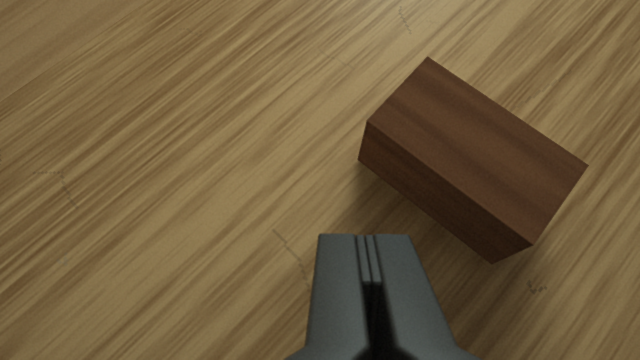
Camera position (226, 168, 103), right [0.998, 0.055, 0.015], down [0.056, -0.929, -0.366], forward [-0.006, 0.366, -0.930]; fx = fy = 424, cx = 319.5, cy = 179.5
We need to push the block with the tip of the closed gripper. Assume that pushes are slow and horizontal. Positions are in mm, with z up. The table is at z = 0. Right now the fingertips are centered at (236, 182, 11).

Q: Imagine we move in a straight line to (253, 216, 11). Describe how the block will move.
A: It slides, and turns clockwise by about 40° (seen from above).

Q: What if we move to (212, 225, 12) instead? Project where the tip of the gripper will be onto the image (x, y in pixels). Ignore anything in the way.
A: (270, 99)

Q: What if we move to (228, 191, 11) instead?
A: (326, 235)

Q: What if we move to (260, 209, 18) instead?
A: (478, 154)

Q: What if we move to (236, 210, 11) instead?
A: (363, 158)

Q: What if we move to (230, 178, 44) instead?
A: (345, 269)
